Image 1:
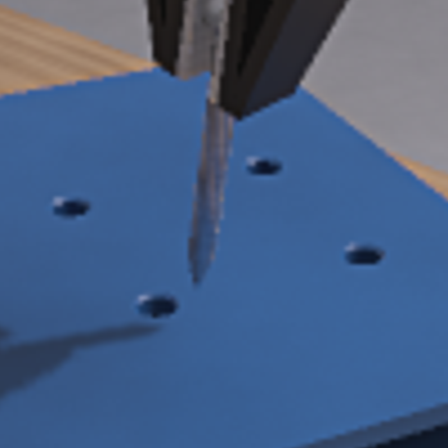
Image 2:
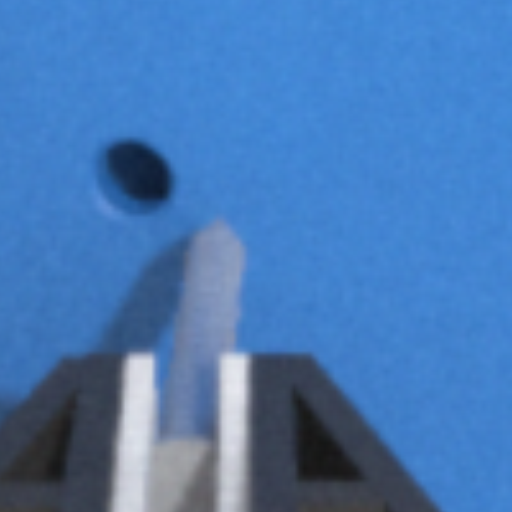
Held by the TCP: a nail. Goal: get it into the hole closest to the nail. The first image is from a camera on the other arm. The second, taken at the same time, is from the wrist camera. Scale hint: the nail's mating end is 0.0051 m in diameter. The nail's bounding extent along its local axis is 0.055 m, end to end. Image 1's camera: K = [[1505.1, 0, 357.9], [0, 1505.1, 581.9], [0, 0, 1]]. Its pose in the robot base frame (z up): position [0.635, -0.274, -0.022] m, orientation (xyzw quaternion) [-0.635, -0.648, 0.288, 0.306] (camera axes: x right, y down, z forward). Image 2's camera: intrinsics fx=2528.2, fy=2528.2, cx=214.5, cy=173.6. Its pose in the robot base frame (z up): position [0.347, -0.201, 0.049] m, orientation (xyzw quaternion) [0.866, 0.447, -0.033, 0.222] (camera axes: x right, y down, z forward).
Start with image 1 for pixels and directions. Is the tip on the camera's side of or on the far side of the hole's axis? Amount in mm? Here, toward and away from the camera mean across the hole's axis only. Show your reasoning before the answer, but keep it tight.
Image 1: tip at [196, 287], hole at [156, 304]
Image 2: tip at [219, 222], hole at [131, 181]
Let g be the gap along the axis, d the offset away from image 1's camera, and s the offset to the right in image 1
s ≈ 7.8 mm
In image 1 it looks 2.9 mm out along the axis: 0.87 g + 0.5 d - 0.01 s = 2.9
In image 2 it looks 8.9 mm across the axis (right is positive): -0.99 d + 0.15 s = 8.9
Solving: g = 7.9 mm, d = -7.8 mm
Final answer: 7.8 mm to the camera's side
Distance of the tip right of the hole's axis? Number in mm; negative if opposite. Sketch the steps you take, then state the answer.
Tip at [196, 287], hole at [156, 304]
Gap along the axis ≈ 8.0 mm
Pushed straight in, it lands at [198, 324]
Its miss has a component of 40.9 px right
Scale that way ≈ 5.22 px/mm
Offset = 40.9 / 5.22 = 7.8 mm
Final answer: 7.8
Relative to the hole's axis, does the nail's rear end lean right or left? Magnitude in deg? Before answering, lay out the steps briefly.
Tip at [196, 287]
30 mm back along its center line: [215, 148]
If it were straight, that would be at [189, 134]
The difference has a component of 24.6 px right
At about 5.77 px/mm, that's 24.6 / 5.77 = 4.3 mm
Its rear end leans asin(4.3 / 30) = 8° that way, so its tip points left
Final answer: 8° right
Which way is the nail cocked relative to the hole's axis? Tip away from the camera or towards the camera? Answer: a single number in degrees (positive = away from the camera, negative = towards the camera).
9
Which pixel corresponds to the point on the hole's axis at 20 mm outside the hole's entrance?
[150, 209]
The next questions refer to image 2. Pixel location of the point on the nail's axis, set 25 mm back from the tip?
[205, 335]
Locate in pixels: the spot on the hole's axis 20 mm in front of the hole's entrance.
[68, 260]
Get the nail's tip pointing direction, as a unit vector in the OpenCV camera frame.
[0.05, -0.37, 0.93]
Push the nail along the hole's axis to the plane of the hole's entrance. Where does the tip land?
[240, 191]
